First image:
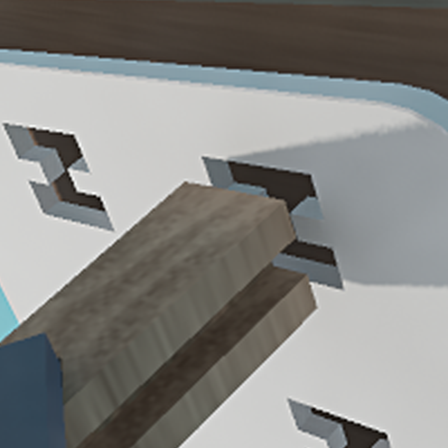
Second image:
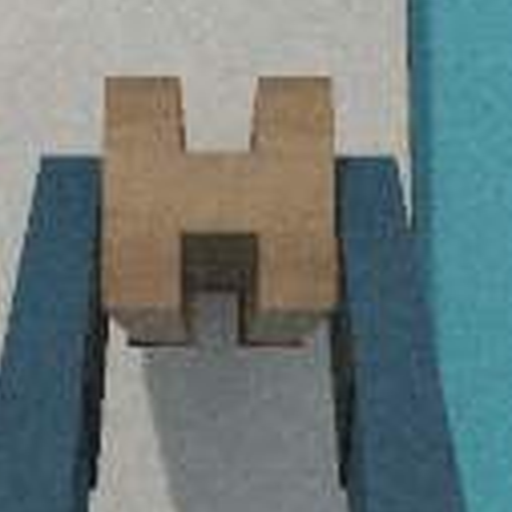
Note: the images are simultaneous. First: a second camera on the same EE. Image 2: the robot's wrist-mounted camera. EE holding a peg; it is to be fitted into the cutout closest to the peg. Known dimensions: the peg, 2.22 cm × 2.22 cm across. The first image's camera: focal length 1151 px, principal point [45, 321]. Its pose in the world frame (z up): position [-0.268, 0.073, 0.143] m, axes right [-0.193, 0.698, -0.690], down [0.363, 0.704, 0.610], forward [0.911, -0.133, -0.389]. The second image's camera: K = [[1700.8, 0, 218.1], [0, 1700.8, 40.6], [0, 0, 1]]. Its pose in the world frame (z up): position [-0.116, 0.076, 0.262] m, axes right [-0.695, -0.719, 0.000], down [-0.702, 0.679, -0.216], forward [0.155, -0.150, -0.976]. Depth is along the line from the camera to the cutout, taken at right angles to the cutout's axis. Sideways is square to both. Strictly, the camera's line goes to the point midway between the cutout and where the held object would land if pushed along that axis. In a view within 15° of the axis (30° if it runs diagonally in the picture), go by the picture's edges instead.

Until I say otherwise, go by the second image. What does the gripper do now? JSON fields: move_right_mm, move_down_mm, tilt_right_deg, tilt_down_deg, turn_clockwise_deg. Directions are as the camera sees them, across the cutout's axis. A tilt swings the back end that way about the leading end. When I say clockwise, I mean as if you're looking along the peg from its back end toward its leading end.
{"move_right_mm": -0.2, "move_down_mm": -0.4, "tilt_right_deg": 0, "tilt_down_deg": 0, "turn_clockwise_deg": 0}
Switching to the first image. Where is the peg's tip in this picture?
[250, 243]
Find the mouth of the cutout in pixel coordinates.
[272, 222]
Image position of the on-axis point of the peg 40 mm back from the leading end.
[92, 391]
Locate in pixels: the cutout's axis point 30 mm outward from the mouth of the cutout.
[159, 328]
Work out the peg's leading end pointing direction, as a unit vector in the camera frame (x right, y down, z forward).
[0.69, -0.61, 0.39]
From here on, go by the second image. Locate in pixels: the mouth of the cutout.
[216, 257]
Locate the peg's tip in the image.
[217, 256]
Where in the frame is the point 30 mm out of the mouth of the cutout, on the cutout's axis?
[215, 234]
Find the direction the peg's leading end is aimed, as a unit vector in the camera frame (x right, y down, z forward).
[0.00, 0.22, 0.98]
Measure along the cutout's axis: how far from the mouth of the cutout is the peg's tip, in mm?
6.4 mm
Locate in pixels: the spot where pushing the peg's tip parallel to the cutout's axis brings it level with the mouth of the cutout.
[217, 260]
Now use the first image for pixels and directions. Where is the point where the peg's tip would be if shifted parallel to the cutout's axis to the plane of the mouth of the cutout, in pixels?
[273, 222]
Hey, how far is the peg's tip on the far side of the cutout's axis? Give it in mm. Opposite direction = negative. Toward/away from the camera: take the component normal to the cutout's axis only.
-0.4
